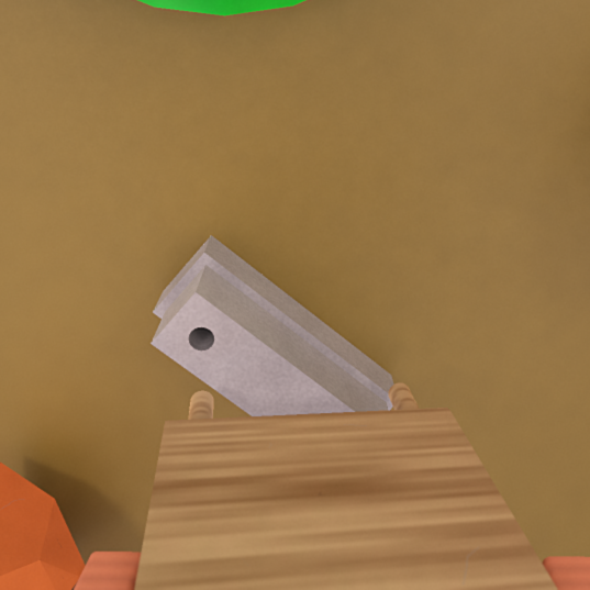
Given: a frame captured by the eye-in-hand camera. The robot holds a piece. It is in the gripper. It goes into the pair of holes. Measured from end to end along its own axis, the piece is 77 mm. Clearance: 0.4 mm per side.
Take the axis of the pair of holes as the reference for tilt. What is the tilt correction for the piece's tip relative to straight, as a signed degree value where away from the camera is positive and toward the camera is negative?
-3°

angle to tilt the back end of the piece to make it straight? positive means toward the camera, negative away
-3°

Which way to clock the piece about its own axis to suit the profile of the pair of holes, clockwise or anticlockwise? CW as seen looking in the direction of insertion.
Clockwise

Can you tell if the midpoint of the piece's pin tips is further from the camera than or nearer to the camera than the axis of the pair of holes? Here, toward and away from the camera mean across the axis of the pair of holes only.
Nearer

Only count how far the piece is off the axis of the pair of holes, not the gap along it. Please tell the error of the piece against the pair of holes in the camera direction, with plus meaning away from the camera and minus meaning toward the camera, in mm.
-2.4 mm
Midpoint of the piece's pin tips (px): (302, 395)
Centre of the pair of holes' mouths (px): (277, 394)
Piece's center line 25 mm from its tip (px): (316, 466)
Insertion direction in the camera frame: [-0.07, -0.24, 0.97]
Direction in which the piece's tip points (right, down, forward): [-0.16, -0.20, 0.97]
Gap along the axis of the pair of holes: 4.6 mm
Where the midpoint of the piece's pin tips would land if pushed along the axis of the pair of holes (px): (302, 384)
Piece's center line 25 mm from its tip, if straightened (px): (303, 472)
